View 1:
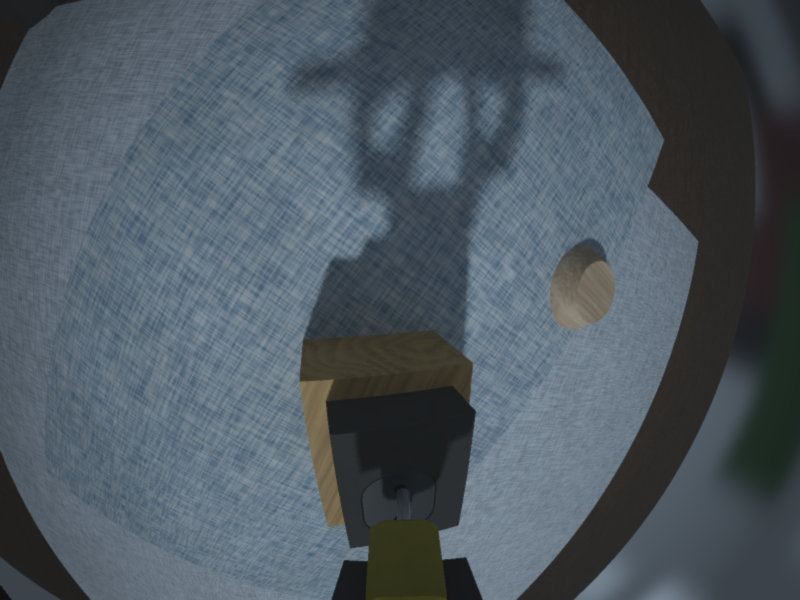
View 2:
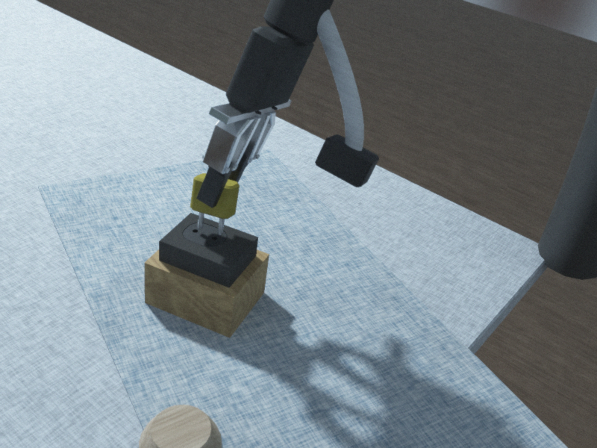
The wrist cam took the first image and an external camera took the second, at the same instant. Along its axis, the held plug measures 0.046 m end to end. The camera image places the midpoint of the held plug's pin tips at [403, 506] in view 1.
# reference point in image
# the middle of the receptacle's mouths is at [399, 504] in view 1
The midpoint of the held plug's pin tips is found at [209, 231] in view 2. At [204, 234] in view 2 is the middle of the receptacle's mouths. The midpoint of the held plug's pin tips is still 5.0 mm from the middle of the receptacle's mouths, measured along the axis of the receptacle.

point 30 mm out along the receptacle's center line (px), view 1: [424, 565]
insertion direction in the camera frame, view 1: [-0.29, -0.18, 0.94]
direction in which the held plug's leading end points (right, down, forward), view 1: [-0.04, -0.24, 0.97]
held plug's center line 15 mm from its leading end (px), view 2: [212, 215]
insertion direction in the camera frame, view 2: [-0.13, 0.82, 0.56]
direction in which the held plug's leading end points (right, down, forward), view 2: [-0.18, 0.93, 0.33]
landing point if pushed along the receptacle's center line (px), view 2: [209, 236]
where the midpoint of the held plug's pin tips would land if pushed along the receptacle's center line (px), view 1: [400, 497]
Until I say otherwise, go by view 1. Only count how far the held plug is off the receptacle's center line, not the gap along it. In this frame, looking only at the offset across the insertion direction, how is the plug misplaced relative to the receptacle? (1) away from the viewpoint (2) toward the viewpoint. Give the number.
2
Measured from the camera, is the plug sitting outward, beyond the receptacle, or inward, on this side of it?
Inward
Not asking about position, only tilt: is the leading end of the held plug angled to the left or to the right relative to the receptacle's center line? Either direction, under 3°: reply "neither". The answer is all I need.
right
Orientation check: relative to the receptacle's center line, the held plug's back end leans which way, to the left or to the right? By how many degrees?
15° left
